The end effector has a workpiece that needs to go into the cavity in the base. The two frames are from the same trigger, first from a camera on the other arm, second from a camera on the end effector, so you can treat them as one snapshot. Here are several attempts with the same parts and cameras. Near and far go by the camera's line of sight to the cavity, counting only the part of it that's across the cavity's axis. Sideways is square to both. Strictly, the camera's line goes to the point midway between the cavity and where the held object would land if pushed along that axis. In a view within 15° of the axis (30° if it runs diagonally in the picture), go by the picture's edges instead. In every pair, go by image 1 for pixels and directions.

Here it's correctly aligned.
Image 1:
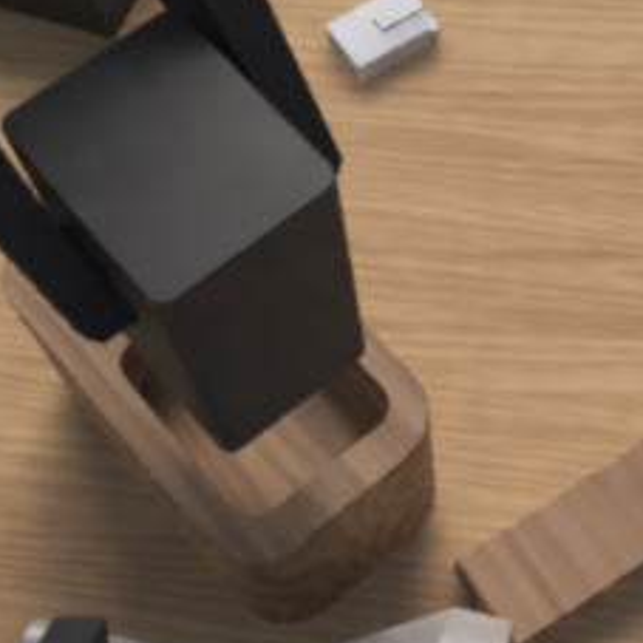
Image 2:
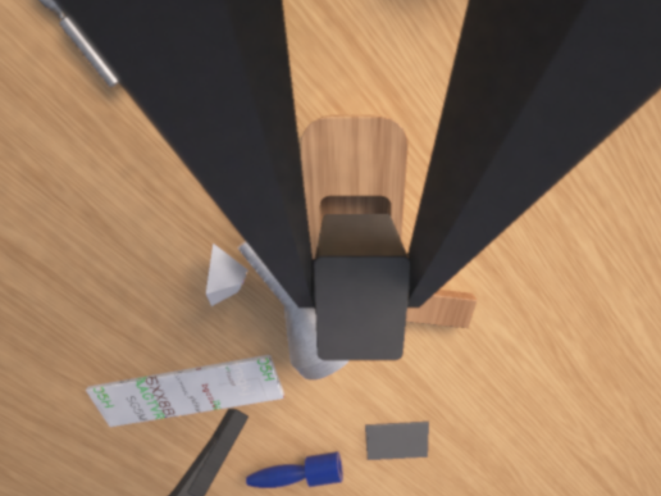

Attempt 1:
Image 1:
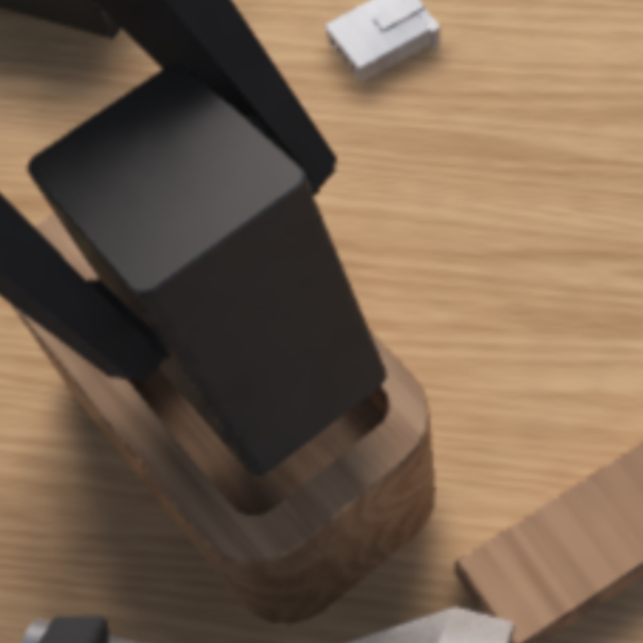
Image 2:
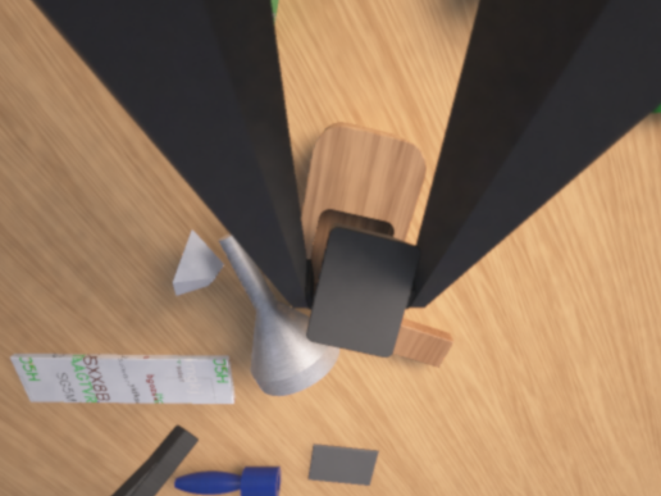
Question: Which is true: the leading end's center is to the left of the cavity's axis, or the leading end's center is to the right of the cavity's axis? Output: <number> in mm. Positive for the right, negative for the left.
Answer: 3.1
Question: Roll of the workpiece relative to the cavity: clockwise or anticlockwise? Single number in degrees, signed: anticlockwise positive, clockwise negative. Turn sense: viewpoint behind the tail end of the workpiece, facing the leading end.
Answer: -1
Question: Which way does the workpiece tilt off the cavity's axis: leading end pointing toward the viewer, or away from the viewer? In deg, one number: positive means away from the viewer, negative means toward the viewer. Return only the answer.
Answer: -13
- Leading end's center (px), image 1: [266, 365]
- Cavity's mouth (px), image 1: [253, 382]
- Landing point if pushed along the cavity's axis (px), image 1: [271, 381]

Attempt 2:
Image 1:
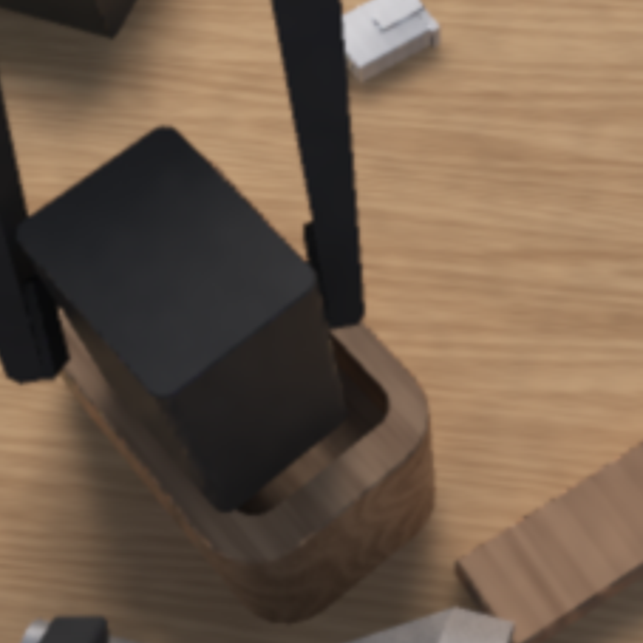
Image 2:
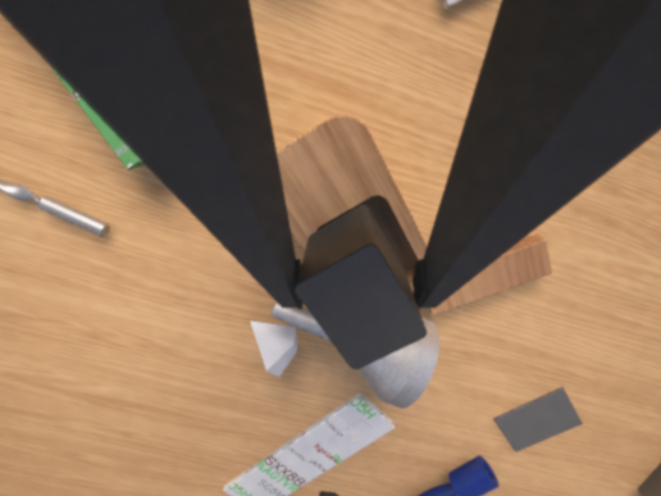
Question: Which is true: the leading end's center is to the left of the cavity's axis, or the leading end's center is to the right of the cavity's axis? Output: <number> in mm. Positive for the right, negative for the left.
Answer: -5.2
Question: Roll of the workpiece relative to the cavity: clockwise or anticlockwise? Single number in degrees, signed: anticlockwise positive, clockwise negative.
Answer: 1
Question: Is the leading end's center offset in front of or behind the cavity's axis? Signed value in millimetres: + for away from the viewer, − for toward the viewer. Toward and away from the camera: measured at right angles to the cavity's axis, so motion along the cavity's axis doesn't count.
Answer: 0.0
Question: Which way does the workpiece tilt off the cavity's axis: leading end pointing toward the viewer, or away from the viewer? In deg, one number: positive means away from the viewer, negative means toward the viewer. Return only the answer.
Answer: 0
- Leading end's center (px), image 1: [224, 393]
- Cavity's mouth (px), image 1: [253, 382]
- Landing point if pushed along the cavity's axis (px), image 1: [224, 393]
